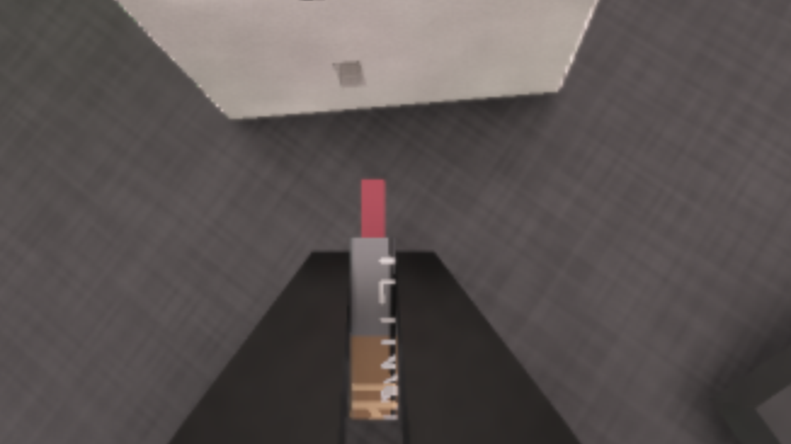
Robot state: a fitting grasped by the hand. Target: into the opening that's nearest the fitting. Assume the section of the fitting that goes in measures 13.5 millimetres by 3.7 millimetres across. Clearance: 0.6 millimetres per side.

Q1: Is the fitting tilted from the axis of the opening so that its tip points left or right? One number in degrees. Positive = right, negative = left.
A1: 3
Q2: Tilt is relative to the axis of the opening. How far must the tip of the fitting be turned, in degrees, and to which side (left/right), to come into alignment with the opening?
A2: 3 degrees, left
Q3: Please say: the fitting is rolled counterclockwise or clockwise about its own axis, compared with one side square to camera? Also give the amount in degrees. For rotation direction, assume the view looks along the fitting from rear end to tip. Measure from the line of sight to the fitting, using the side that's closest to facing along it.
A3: 0°
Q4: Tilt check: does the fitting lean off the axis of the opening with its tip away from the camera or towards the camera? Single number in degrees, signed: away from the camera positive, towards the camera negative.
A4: 0
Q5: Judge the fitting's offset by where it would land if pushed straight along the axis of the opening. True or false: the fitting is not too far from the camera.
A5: True
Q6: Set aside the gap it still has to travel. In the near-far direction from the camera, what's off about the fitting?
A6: It's too near the camera.
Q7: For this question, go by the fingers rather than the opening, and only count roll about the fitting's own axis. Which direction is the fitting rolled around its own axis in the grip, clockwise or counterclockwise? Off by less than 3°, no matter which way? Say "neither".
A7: neither
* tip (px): x=372, y=186
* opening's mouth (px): x=350, y=75
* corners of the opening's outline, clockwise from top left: x=332, y=63, x=359, y=61, x=367, y=85, x=342, y=88
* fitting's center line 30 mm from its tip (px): x=373, y=372
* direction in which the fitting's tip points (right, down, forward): [0.00, -0.96, 0.29]
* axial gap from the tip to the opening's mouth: 22.1 mm
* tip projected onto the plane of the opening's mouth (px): x=365, y=63
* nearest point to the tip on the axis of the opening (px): x=357, y=193
